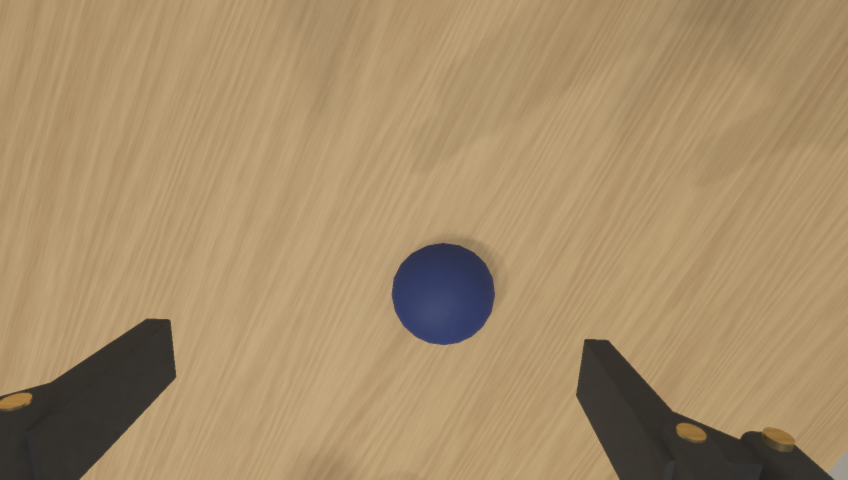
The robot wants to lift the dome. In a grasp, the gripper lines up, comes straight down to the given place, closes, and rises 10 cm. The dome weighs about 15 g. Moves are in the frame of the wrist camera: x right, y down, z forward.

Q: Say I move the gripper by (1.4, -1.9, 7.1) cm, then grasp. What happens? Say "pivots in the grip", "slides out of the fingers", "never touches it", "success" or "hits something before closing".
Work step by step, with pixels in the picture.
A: Open fingertips: (300, 262) and (558, 274)
Their height above the table: 1.6 cm
Way in: clear.
The fingers overlap it by 0.6 cm from their tips.
They meet a corner or a slope.
That's too steep for friction to hold.
Answer: slides out of the fingers
